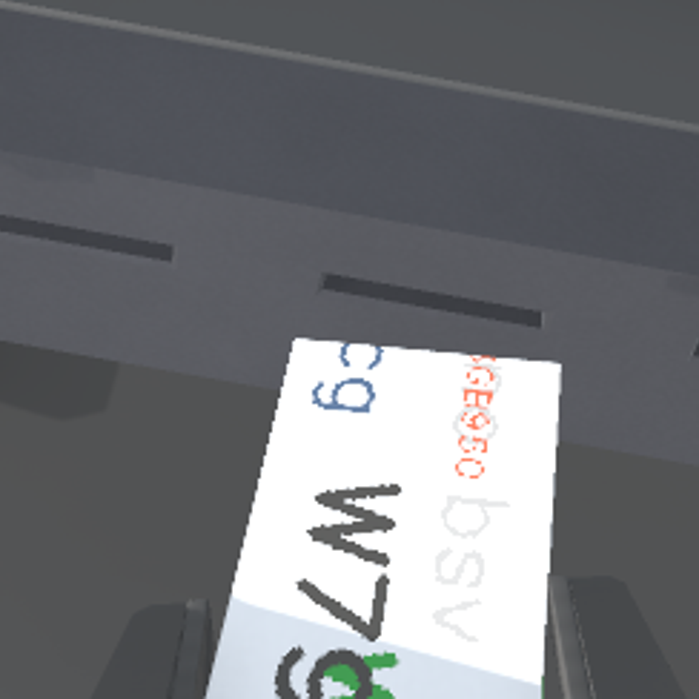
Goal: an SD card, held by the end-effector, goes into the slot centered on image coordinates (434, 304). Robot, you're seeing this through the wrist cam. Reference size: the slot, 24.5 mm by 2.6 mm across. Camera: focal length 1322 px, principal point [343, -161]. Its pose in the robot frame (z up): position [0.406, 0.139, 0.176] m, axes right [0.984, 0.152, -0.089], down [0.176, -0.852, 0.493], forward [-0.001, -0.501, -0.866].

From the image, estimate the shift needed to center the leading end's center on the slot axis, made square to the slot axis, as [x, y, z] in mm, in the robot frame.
[3.2, -15.7, 0.0]

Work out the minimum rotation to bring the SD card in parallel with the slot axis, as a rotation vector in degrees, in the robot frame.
[-5, 5, 0]

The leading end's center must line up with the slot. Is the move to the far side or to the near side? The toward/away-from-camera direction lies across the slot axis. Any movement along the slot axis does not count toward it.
Far side

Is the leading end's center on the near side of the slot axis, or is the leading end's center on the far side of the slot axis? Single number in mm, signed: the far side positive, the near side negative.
-16

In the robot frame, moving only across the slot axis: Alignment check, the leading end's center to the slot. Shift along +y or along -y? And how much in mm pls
16 mm -y

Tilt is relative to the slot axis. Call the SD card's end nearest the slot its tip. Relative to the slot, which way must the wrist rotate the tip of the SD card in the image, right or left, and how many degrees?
Left, 5 degrees

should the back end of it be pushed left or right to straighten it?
right

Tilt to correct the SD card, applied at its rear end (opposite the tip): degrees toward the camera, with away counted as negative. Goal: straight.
4°

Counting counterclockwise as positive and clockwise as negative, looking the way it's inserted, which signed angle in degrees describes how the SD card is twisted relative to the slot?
14°
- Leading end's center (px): [425, 356]
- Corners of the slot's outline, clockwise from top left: [325, 276], [547, 316], [542, 332], [322, 293]
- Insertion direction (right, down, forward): [0.09, -0.49, 0.87]
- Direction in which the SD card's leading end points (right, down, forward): [0.18, -0.55, 0.82]
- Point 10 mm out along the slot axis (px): [431, 382]

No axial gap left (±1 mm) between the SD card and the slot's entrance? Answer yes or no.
No
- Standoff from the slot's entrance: 20 mm
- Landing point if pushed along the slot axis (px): [432, 196]
